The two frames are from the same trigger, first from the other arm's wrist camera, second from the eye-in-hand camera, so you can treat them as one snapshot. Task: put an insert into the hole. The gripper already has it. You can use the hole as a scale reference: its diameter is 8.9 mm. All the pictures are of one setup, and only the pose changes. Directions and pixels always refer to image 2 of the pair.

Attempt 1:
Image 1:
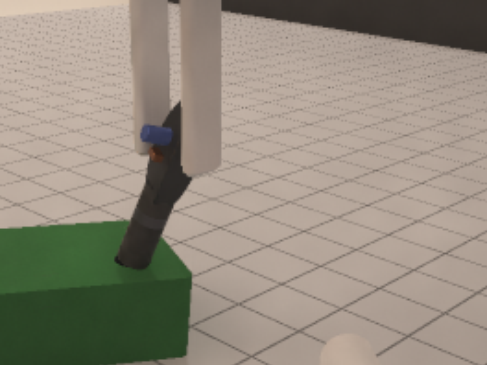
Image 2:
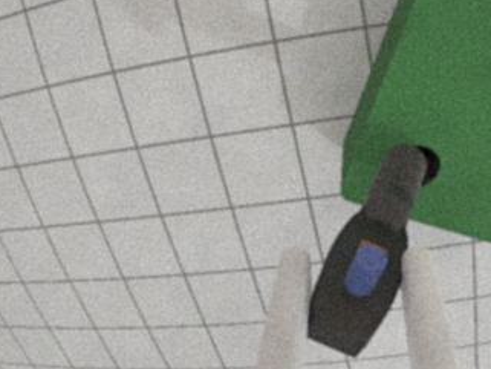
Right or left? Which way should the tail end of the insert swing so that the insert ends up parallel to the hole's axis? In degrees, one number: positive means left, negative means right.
-18

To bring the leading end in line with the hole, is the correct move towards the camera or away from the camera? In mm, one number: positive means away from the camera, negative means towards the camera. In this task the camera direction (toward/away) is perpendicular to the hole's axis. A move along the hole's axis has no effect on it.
2.4

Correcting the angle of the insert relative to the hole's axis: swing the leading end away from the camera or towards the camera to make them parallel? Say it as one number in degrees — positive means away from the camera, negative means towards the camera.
5

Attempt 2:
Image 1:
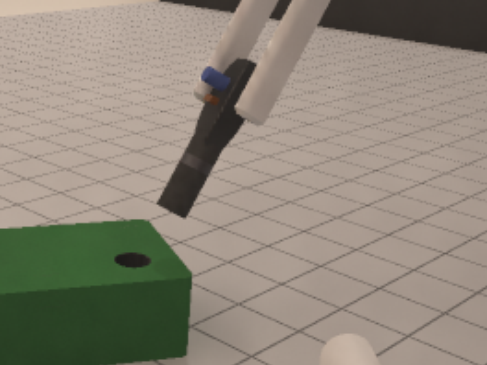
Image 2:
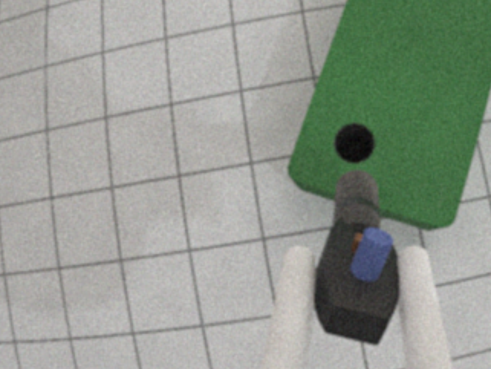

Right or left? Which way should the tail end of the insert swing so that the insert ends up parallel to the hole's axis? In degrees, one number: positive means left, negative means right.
-1

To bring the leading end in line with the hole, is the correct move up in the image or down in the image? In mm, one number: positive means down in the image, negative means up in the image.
-11.4

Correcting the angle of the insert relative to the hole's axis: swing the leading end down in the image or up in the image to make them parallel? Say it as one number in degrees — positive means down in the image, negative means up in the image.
31

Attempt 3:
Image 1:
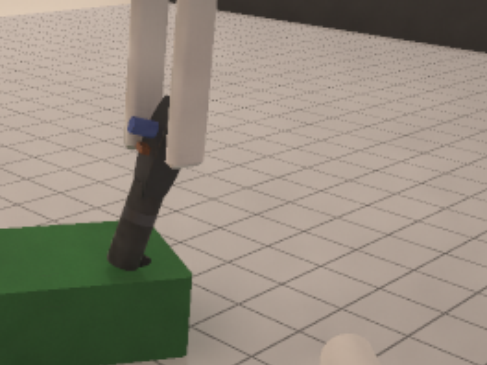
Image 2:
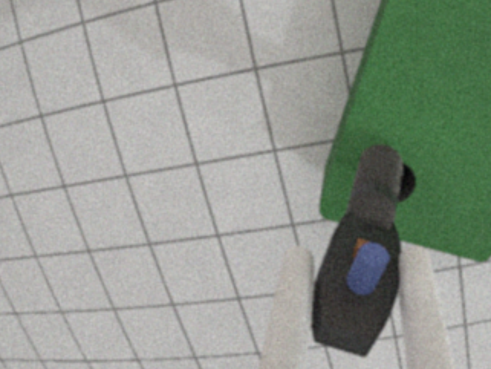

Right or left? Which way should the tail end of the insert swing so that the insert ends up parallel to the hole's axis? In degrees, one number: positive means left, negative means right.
-11

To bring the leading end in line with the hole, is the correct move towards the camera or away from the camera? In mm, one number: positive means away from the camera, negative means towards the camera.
5.2

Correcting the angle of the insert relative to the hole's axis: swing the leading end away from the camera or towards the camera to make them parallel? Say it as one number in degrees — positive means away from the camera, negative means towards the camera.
12
